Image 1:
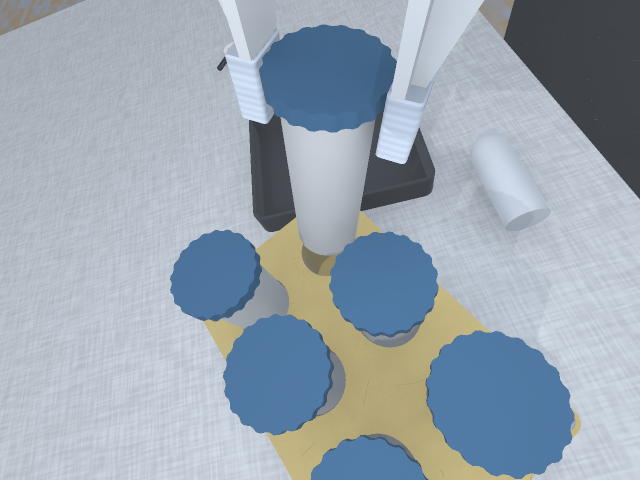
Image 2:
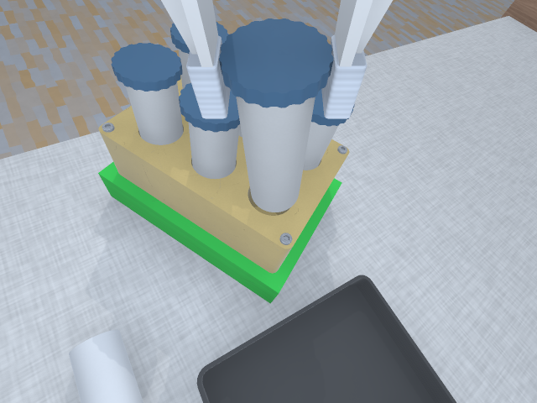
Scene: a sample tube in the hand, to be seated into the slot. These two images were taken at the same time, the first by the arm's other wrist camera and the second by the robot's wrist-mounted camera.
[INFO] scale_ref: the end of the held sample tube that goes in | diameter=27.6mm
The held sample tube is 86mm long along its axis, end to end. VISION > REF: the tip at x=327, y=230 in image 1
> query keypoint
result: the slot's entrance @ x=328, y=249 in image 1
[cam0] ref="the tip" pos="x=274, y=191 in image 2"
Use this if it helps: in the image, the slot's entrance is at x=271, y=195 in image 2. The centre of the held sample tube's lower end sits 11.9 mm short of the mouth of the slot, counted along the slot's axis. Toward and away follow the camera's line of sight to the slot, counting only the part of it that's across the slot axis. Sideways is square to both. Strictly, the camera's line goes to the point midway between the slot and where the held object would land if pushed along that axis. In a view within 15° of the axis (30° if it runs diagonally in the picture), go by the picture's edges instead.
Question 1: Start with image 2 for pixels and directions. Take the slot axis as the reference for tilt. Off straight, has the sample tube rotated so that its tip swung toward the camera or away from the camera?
Away from the camera
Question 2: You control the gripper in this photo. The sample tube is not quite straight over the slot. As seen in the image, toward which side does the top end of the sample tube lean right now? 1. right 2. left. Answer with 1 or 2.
2
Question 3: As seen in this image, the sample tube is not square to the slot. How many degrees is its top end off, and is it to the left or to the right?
9 degrees, to the left
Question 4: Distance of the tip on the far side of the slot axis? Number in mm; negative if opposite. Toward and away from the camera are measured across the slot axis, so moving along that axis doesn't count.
-5
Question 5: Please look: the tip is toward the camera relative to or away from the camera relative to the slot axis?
Toward
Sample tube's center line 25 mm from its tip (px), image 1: x=327, y=201
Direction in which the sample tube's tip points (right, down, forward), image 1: [0.02, 0.45, 0.89]
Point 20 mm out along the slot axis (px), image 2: x=277, y=176
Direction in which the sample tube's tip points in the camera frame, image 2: [0.02, 0.45, 0.89]
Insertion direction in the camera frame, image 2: [-0.17, 0.52, 0.84]
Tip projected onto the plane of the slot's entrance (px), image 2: x=271, y=202
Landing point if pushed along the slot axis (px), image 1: x=332, y=240
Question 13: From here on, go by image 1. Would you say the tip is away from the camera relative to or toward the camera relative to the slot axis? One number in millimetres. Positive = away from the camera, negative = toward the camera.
4
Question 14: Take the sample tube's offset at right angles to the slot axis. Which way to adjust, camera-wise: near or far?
Near.
